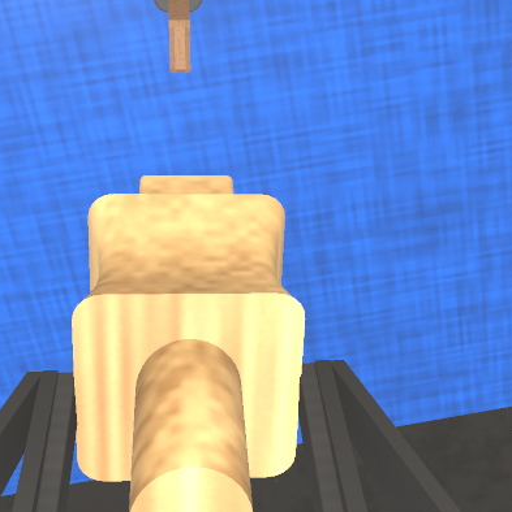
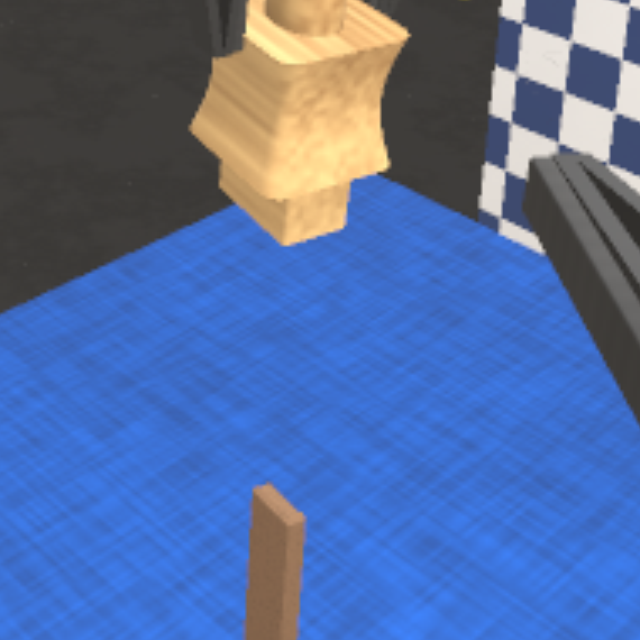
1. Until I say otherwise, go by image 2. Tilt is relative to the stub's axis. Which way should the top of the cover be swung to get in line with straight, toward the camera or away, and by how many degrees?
Away from the camera, 3°
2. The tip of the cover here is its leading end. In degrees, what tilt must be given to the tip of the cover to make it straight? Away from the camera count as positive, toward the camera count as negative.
-3°
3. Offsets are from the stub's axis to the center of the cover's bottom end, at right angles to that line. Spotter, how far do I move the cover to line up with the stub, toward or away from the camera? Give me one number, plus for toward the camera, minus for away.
+3.4 mm
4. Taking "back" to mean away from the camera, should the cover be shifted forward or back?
forward
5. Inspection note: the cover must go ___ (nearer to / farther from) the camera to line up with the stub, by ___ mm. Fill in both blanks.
Nearer to, 3.4 mm
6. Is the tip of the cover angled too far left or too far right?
Too far left
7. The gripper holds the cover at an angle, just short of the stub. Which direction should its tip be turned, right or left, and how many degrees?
Right, 3 degrees
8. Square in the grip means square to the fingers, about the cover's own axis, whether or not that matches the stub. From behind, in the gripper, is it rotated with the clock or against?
with
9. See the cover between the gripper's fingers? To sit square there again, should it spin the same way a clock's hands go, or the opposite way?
It should spin the opposite way to a clock's hands, by 2°.
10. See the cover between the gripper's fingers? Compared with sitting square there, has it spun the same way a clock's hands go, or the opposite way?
It has spun the same way as a clock's hands, by 2°.
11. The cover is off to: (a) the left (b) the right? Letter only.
a
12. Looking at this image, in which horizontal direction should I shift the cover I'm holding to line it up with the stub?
To the right.
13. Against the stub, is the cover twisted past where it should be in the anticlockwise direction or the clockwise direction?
clockwise
